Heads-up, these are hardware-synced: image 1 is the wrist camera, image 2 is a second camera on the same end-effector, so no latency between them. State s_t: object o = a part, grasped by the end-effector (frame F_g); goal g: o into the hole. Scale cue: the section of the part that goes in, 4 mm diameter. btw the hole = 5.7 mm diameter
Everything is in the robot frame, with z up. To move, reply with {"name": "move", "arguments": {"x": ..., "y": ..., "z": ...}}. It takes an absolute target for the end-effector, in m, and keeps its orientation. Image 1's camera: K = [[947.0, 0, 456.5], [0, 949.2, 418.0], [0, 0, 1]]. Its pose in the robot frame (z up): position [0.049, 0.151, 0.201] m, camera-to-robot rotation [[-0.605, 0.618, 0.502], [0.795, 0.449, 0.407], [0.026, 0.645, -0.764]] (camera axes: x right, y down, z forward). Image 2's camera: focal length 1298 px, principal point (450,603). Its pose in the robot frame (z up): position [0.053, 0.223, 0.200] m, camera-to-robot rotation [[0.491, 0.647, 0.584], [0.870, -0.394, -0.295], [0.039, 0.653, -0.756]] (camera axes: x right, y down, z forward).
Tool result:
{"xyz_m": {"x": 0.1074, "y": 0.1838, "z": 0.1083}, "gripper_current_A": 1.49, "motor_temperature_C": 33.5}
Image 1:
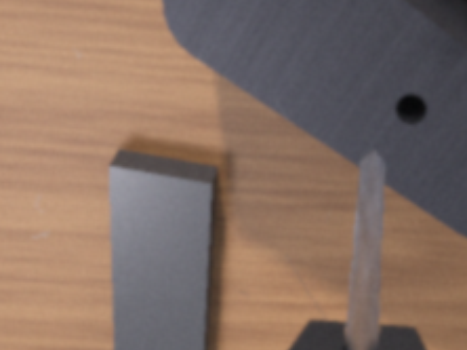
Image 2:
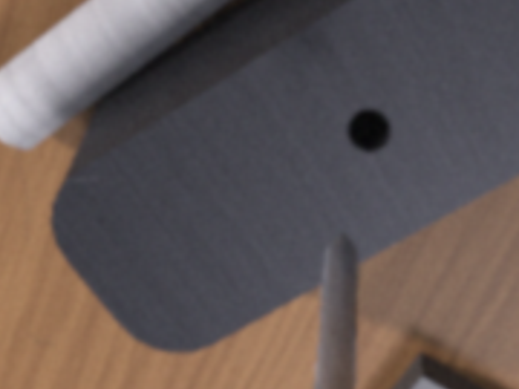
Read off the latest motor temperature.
33.5 C
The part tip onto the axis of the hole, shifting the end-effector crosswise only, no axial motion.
{"name": "move", "arguments": {"x": 0.1045, "y": 0.1891, "z": 0.1083}}
